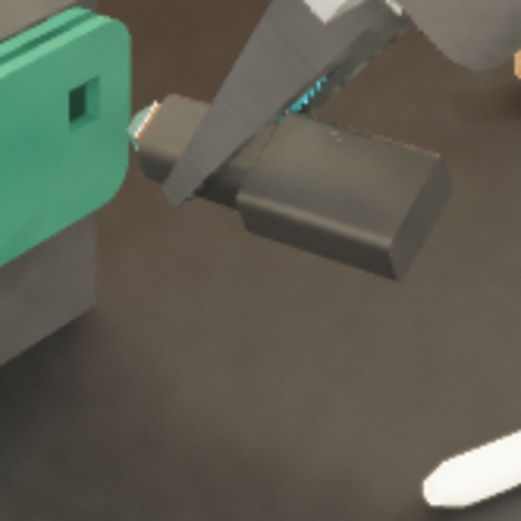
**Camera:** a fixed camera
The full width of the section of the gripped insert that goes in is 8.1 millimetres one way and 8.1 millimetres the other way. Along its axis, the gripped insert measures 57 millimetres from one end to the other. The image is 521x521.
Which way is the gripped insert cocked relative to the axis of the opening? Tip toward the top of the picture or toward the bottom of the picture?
Down
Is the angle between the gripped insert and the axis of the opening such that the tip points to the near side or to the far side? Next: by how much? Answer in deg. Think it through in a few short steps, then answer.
If it were straight, the gripped insert would be seen about 57° from end-on
It's seen about 62° from end-on
Its rear end leans 62 - 57 = 5° to the far side, so its tip points to the near side
=> Near side, 5°
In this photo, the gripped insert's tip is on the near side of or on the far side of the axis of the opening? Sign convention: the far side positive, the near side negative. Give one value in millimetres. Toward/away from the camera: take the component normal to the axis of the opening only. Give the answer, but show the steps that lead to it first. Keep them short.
Tip at (134, 128), opening at (84, 104)
Gap along the axis ≈ 8.3 mm
Pushed straight in, it lands at (98, 114)
Its miss has a component of 16.8 px to the far side
Scale that way ≈ 3.12 px/mm
Offset = 16.8 / 3.12 = 5.4 mm
=> +5.4
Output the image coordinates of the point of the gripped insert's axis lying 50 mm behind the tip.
(385, 207)
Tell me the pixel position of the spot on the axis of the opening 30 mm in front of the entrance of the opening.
(219, 154)
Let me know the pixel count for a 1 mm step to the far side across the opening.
3.2
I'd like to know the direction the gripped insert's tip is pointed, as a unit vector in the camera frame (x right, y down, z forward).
[-0.79, -0.30, 0.53]
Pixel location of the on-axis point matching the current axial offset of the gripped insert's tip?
(120, 118)
